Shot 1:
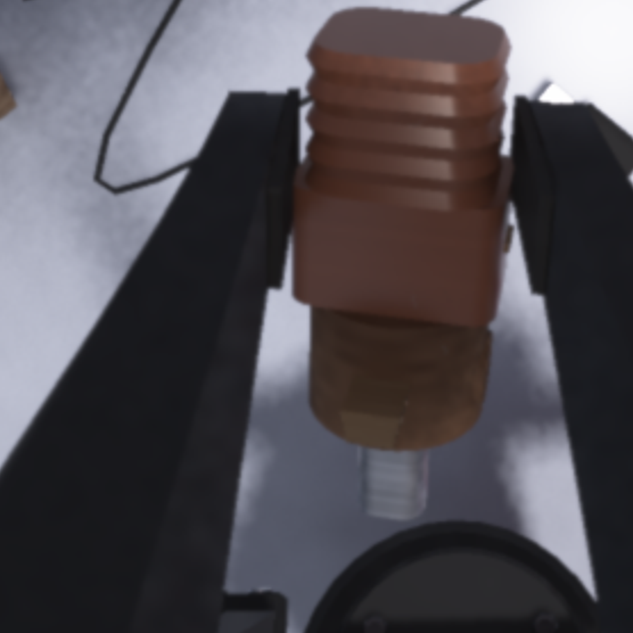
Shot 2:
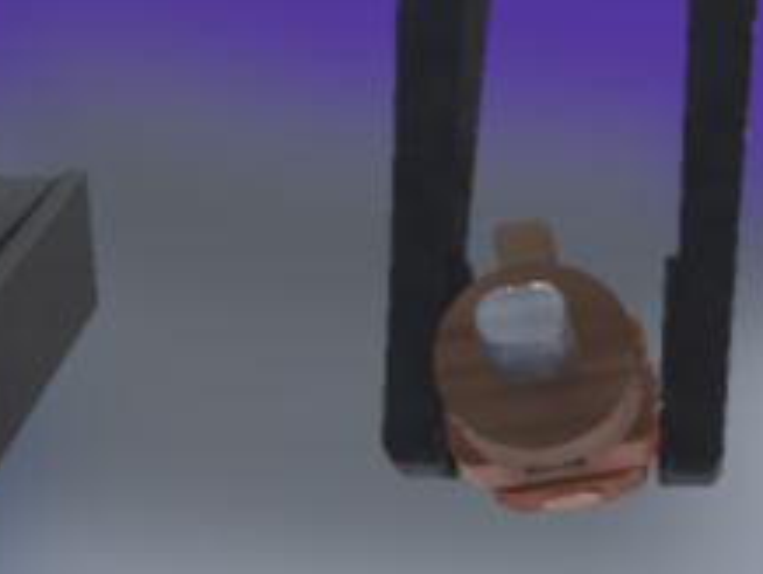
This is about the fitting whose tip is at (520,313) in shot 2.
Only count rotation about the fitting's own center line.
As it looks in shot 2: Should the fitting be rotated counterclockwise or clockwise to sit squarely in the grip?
Clockwise
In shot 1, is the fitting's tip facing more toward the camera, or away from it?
Away
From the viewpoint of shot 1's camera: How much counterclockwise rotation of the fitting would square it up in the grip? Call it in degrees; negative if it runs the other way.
11
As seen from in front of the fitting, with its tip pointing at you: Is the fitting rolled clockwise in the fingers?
No
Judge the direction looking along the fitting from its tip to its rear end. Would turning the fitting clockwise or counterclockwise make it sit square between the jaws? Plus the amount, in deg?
Clockwise, 11°
